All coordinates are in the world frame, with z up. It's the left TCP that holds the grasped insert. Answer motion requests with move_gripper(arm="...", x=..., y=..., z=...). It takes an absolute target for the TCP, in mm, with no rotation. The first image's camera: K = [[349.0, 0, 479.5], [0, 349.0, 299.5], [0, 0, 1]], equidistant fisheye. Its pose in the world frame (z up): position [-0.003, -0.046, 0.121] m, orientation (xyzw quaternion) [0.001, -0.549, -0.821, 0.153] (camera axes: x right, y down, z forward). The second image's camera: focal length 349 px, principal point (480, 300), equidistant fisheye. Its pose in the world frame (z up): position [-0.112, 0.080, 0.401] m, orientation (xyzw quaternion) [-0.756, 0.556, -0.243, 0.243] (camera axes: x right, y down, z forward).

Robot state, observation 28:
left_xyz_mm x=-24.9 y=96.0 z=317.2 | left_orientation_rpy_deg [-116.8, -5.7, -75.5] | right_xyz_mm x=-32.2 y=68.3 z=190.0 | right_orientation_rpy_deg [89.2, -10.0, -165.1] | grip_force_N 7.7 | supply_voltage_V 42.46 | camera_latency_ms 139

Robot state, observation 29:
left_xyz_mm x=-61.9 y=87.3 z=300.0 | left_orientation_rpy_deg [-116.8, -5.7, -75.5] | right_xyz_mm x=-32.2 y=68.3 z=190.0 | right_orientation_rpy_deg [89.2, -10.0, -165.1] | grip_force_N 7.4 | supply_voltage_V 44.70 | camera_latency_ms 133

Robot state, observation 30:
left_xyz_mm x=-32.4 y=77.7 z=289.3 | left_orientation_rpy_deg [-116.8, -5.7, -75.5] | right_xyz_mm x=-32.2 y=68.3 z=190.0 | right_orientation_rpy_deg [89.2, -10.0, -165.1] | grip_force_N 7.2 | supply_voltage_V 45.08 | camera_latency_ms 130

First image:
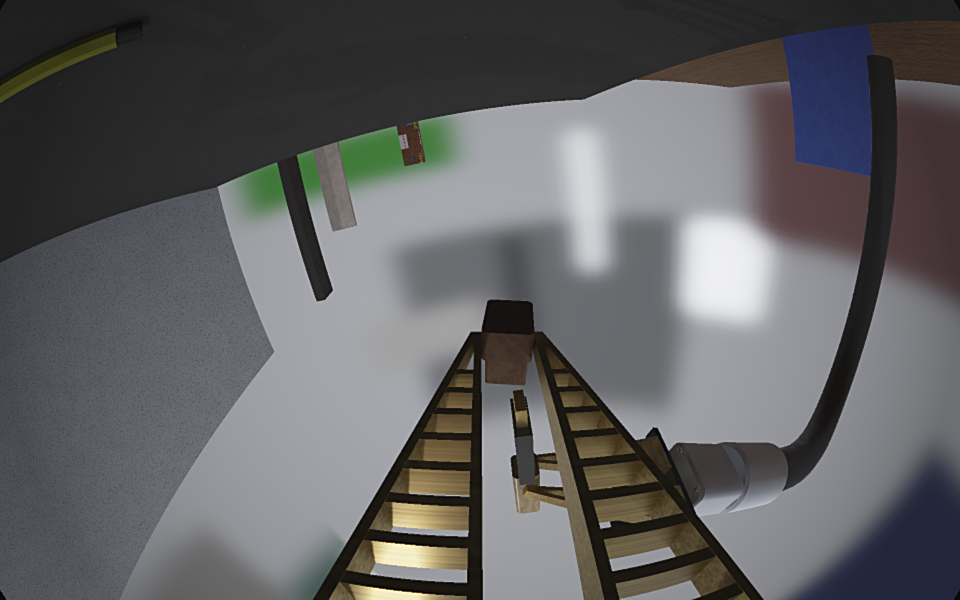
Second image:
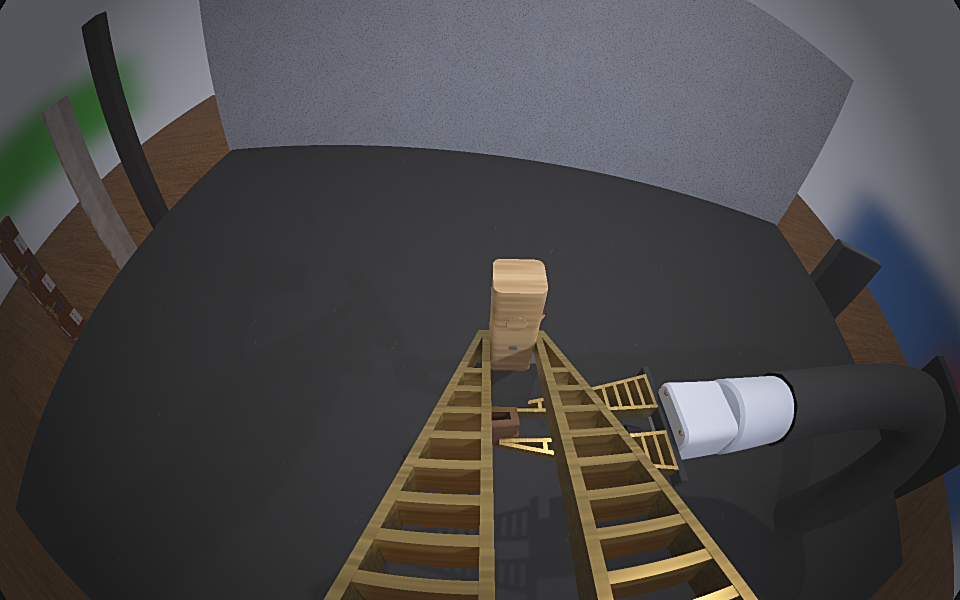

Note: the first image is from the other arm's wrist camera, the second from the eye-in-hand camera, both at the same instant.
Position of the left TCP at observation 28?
x=-24.9 y=96.0 z=317.2

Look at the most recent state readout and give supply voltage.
45.08 V

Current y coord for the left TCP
77.7 mm

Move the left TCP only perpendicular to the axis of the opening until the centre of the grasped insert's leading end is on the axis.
move_gripper(arm="left", x=-25.5, y=78.5, z=288.1)
